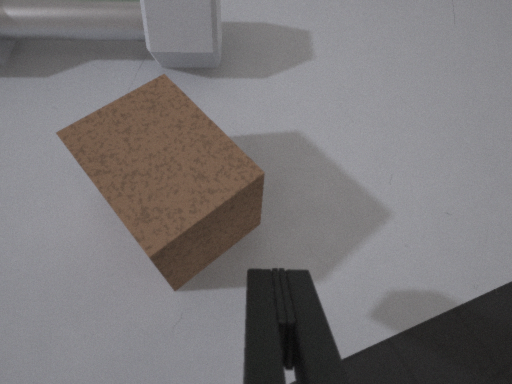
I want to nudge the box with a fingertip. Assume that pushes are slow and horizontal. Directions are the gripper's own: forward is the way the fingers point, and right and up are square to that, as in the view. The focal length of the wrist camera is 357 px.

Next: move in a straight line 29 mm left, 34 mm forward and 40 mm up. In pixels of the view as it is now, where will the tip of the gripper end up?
[207, 164]

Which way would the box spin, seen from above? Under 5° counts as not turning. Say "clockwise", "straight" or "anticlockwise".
anticlockwise
